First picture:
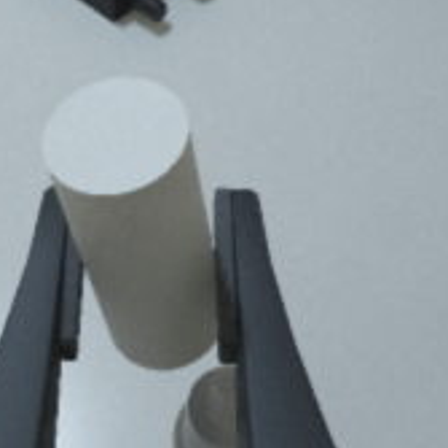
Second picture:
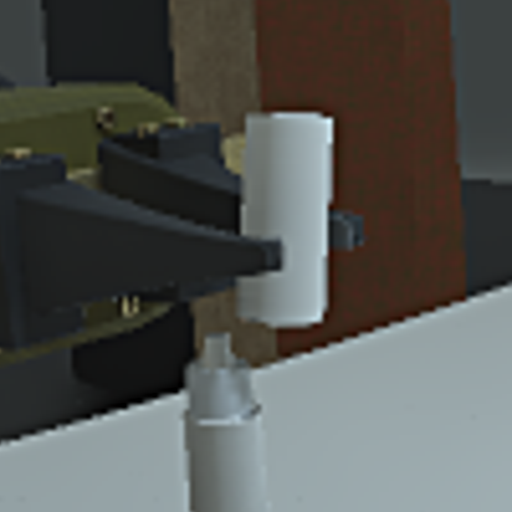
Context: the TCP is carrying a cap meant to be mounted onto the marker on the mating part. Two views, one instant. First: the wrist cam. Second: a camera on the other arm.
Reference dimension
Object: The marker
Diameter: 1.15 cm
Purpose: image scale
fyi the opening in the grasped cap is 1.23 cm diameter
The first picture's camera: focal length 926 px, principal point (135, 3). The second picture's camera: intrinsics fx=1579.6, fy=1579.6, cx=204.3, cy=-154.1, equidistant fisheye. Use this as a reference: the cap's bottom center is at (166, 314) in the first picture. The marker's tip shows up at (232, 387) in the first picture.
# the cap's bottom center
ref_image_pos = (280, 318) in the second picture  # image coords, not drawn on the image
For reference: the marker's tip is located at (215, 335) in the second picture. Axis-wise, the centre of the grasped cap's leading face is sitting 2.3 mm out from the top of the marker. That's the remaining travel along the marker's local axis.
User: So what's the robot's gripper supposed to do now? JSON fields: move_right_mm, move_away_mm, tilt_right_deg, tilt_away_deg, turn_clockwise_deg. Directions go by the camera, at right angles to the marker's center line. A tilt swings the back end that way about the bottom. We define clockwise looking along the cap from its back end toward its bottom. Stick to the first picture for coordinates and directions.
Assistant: {"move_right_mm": 8.5, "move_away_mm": -7.2, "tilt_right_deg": 9, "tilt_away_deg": 0, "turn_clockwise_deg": 0}
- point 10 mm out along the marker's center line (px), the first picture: (237, 345)
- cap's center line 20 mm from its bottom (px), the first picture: (139, 220)
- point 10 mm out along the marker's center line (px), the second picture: (211, 279)
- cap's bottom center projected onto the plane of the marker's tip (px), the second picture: (280, 331)
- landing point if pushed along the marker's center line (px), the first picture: (166, 323)
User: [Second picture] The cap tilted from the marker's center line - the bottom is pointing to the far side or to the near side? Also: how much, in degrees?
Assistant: 6.1 degrees to the near side
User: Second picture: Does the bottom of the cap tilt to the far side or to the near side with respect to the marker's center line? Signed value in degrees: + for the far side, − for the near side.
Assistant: -6.1
